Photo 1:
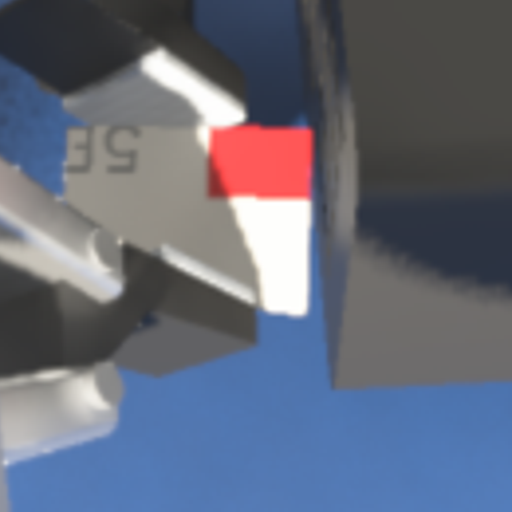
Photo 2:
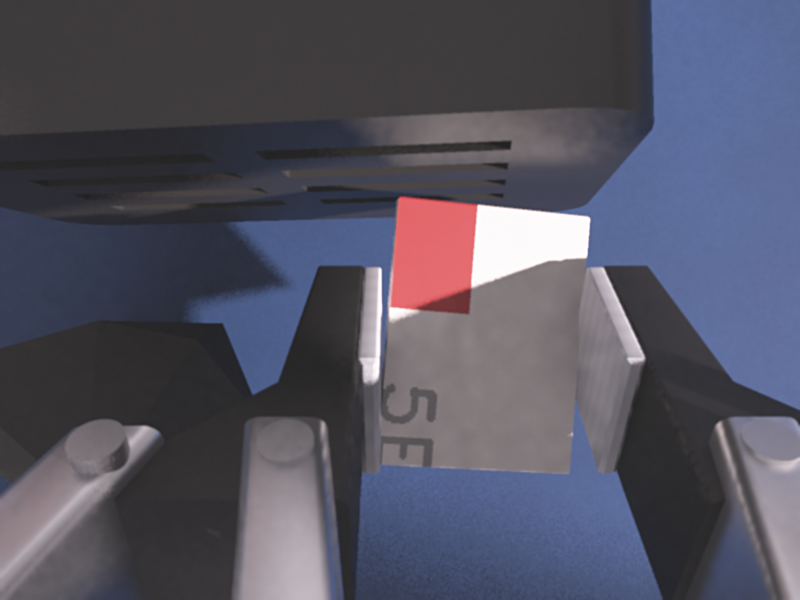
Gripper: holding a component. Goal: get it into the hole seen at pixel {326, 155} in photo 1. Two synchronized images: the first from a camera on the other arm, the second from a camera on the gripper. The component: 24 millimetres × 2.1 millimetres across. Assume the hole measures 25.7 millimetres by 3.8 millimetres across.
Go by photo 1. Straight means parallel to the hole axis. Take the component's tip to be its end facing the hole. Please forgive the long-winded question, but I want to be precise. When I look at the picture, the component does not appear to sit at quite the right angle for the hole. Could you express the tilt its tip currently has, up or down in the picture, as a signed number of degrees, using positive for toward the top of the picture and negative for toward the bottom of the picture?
-4.1°

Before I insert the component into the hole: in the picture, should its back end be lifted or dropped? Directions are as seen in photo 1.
Dropped

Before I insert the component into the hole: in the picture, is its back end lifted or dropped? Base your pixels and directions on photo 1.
Lifted

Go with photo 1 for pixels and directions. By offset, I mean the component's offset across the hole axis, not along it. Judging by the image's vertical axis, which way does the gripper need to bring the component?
Up

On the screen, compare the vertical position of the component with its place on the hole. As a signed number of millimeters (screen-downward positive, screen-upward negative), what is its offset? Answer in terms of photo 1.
+8.4 mm

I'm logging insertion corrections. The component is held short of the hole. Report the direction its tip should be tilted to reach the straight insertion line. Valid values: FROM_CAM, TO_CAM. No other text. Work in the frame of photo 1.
FROM_CAM

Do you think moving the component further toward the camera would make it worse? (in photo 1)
Yes
